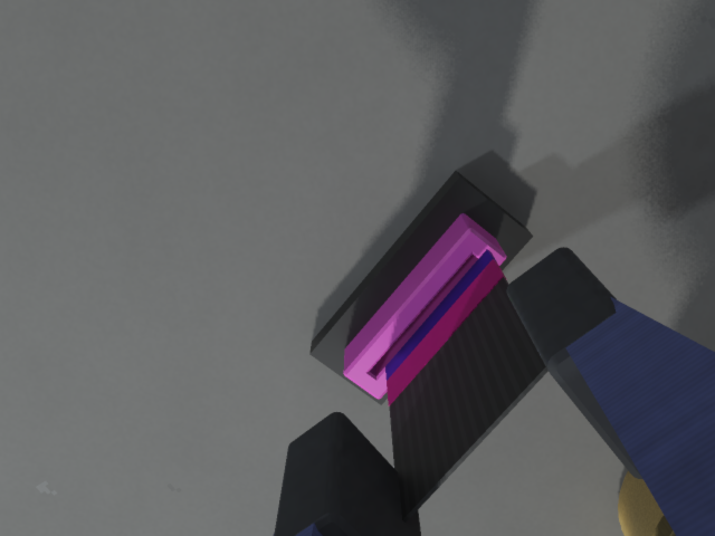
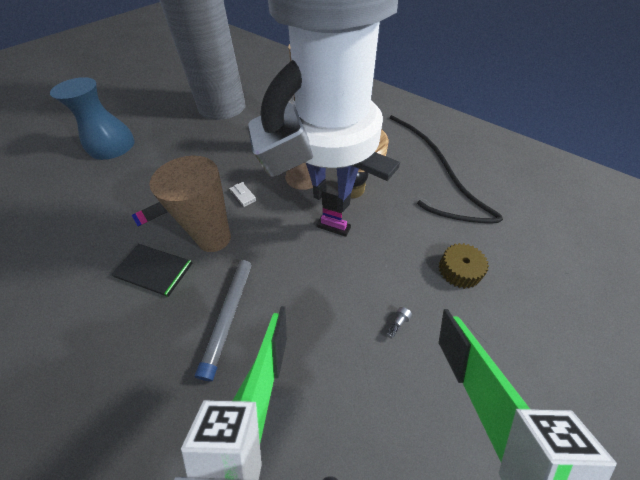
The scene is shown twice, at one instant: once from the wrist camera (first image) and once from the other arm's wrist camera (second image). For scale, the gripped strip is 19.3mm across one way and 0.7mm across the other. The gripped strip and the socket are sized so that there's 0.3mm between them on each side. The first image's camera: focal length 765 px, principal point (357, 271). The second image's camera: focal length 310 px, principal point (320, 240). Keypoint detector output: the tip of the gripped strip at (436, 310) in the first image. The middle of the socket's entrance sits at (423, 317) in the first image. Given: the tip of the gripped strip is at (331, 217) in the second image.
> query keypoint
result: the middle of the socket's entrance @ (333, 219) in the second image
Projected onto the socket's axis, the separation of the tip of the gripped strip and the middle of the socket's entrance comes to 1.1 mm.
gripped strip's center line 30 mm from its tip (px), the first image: (472, 441)
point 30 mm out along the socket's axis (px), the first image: (451, 448)
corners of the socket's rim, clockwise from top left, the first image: (472, 254), (480, 260), (376, 377), (369, 372)
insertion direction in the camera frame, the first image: [0.00, -0.32, 0.95]
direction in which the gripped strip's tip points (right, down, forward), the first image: [0.00, -0.32, 0.95]
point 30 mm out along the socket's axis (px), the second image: (334, 196)
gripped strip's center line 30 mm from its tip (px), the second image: (332, 195)
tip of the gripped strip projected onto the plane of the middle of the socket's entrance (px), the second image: (331, 218)
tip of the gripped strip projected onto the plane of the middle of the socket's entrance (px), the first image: (436, 307)
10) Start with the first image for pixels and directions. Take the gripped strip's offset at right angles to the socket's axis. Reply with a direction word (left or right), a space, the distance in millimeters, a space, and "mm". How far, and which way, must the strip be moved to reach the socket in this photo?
left 2 mm
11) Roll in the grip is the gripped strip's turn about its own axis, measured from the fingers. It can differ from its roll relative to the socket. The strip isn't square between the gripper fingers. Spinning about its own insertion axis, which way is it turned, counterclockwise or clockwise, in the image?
counterclockwise
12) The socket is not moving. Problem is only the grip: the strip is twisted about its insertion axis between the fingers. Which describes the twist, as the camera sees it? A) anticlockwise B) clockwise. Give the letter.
A
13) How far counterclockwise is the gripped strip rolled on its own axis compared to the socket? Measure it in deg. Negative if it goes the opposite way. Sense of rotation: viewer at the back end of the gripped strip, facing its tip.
1
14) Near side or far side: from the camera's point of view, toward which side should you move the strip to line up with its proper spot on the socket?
Far side
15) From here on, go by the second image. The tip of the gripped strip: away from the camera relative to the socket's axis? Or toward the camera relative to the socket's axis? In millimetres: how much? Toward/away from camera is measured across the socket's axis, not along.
away, 1 mm
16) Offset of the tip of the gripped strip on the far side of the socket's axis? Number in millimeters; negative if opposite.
1
